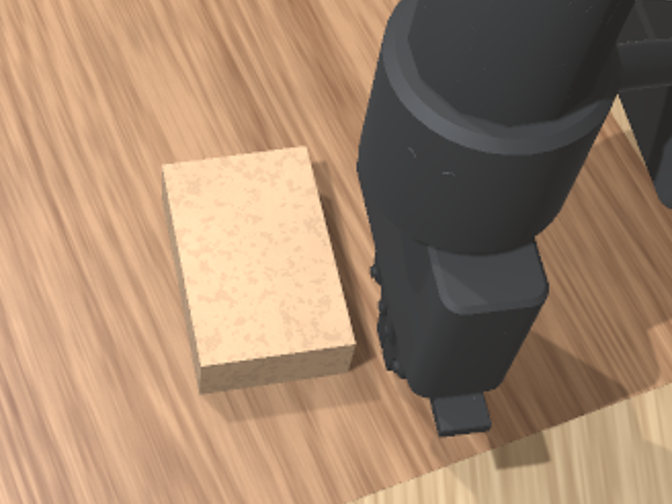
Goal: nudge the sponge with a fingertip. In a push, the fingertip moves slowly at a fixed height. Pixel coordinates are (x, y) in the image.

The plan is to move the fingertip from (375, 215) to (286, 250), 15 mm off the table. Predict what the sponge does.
It slides along with almost no turn.
